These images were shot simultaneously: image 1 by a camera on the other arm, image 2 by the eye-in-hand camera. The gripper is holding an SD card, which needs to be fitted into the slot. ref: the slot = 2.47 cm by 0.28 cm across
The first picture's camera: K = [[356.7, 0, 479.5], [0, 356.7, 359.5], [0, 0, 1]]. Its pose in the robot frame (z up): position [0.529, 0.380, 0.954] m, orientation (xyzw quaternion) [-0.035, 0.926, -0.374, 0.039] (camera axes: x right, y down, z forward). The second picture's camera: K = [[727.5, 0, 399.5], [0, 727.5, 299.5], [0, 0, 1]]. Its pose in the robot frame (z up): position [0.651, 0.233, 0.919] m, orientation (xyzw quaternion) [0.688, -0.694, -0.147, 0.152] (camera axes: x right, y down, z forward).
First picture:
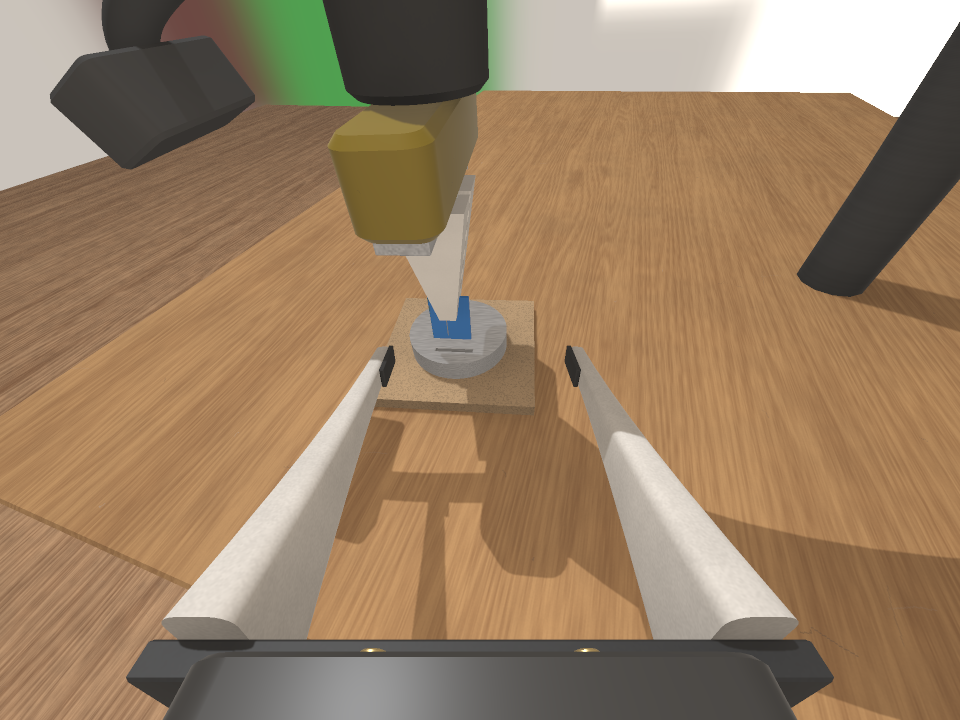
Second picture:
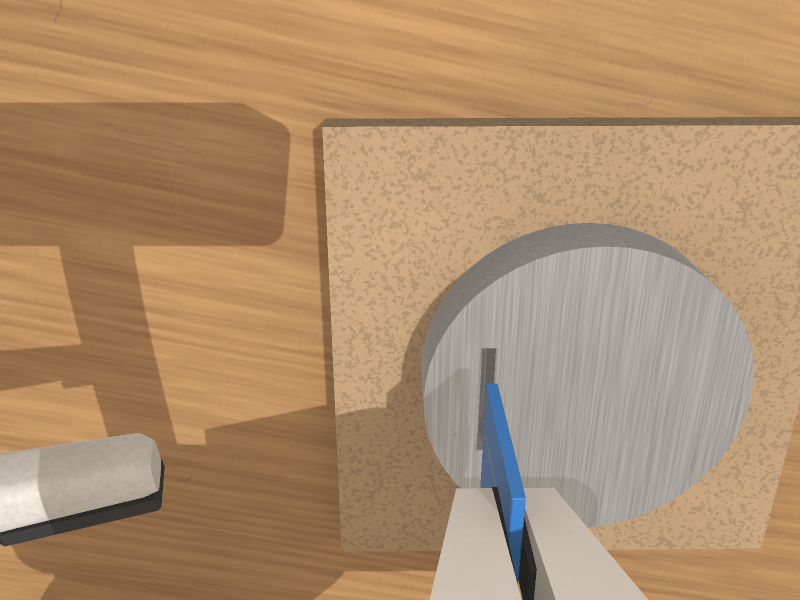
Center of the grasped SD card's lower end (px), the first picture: [452, 337]
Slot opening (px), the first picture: [454, 349]
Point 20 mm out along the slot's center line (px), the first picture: [450, 326]
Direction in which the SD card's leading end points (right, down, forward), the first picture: [0.03, 0.70, 0.72]
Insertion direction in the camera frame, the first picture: [0.05, 0.70, 0.72]
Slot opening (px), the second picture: [486, 402]
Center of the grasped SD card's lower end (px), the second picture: [488, 436]
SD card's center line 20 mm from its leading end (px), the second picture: [502, 507]
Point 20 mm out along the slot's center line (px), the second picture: [499, 461]
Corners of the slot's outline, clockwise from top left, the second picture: [482, 349], [496, 349], [490, 451], [477, 451]
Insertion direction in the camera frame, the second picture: [-0.01, -0.41, 0.91]
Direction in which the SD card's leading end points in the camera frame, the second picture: [-0.01, -0.43, 0.90]
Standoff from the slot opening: 0.012 m
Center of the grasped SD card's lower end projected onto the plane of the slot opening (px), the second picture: [481, 403]
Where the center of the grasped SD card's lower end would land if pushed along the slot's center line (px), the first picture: [454, 350]
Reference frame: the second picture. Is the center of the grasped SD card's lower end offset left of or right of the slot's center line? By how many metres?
0.001 m left
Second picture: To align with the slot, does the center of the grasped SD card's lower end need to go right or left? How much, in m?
0.001 m right
